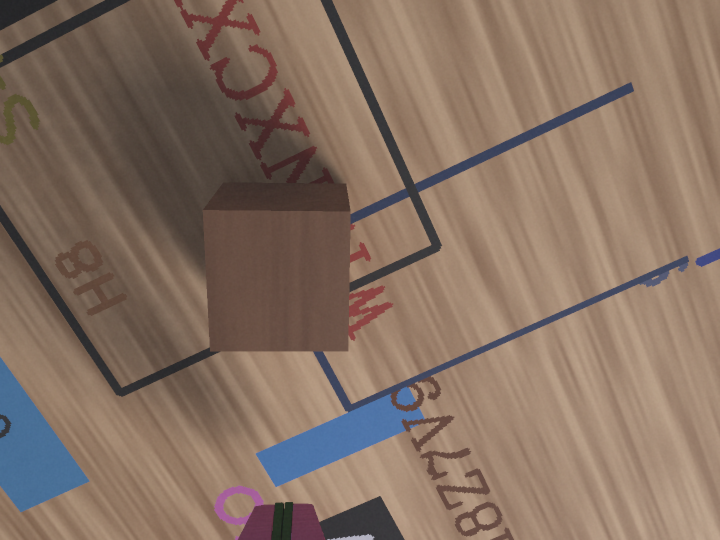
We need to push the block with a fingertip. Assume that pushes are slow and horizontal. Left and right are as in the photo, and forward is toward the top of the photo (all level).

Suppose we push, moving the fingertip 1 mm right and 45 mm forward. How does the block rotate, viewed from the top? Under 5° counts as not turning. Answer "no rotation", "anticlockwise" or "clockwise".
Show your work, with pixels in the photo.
The push goes from (284, 515) to (284, 314).
In the photo, it goes mostly up.
The center of mass is at (282, 262).
The push's line passes through the center of mass.
Pushing up, through the center of mass, slides it with almost no turn.
Answer: no rotation
